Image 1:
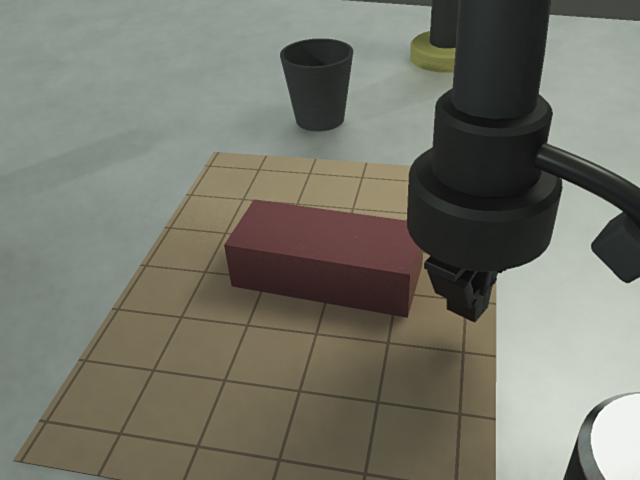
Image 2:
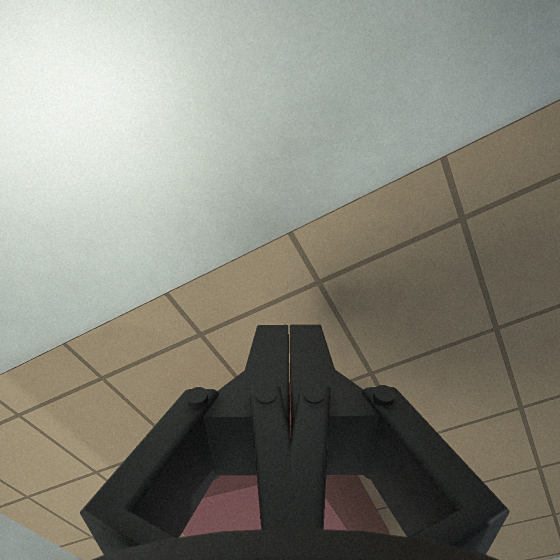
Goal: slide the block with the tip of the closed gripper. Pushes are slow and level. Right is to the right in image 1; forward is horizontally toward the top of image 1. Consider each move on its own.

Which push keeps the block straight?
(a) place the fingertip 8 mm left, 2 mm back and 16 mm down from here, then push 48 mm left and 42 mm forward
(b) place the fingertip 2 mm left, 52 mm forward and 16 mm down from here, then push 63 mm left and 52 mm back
(a)

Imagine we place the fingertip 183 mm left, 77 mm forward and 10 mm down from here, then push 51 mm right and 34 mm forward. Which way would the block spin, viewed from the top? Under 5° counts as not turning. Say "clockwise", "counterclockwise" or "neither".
clockwise

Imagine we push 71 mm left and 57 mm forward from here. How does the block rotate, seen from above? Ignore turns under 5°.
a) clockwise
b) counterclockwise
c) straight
c
